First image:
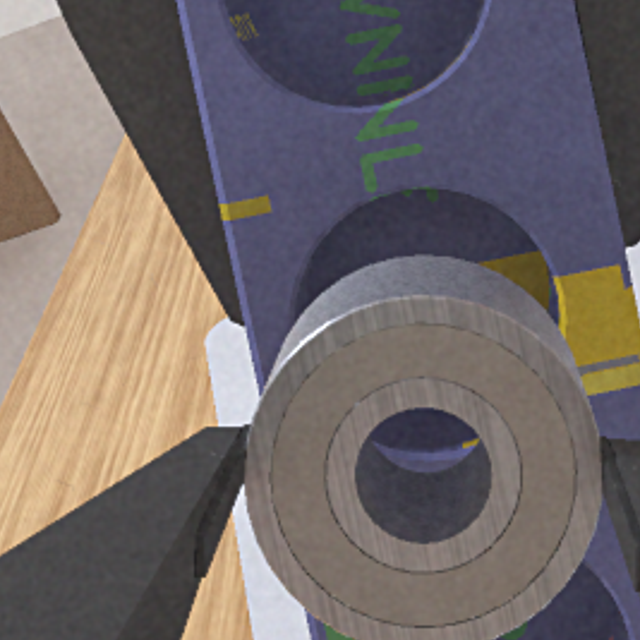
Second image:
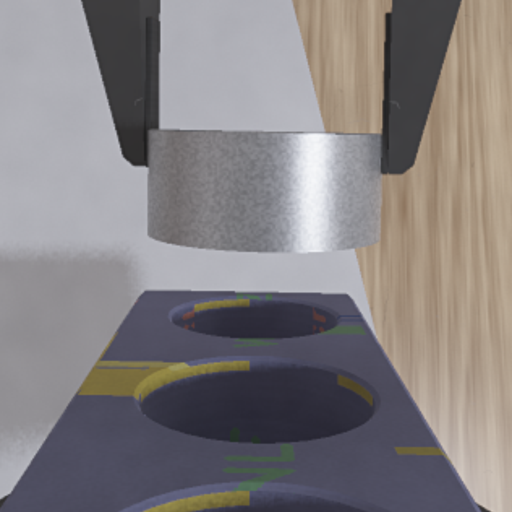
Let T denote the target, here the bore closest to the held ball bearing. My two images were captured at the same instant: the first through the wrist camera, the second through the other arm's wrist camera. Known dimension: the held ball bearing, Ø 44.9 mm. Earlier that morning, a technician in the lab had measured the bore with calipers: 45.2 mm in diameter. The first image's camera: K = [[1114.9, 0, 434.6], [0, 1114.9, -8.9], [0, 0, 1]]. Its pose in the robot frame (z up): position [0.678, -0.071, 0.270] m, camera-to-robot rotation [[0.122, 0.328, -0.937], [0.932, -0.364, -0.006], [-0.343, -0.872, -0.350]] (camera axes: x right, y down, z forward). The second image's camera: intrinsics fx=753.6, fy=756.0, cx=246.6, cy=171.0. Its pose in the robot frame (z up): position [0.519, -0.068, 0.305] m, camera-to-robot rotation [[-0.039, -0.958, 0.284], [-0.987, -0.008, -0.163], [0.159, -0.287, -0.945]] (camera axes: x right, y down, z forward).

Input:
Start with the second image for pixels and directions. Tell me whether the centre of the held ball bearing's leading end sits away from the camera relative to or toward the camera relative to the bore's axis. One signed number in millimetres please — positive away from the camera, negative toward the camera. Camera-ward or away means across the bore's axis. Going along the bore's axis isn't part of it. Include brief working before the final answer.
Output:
The second image: leading end at (263, 234), bore at (256, 392)
The first image: leading end at (425, 412), bore at (427, 322)
Let g be the gap along the axis, d the offset away from the second image's camera, and s the offset to the right in the second image
s ≈ 0.6 mm
In the second image it looks 29.5 mm out along the axis: 0.94 g + 0.34 d = 29.5
In the first image it looks 12.3 mm out along the axis: 0.29 g + 0.93 d + 0.21 s = 12.3
Solving: g = 30.0 mm, d = 3.7 mm
So: 3.7
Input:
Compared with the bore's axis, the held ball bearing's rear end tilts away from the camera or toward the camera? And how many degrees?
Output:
0°
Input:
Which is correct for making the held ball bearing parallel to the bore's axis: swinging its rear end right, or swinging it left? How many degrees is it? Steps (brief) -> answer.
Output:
Leading end at (263, 234)
10 mm back along its center line: (264, 182)
If it were straight, that would be at (264, 182)
The difference has a component of 0.1 px right
At about 5.15 px/mm, that's 0.1 / 5.15 = 0.0 mm
Its rear end leans asin(0.0 / 10) = 0° that way
So: 0°
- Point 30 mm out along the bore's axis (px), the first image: (425, 387)
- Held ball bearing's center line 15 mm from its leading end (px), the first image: (424, 458)
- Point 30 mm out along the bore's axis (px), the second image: (259, 237)
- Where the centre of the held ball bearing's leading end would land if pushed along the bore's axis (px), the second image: (260, 386)
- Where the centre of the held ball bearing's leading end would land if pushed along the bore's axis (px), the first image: (427, 344)
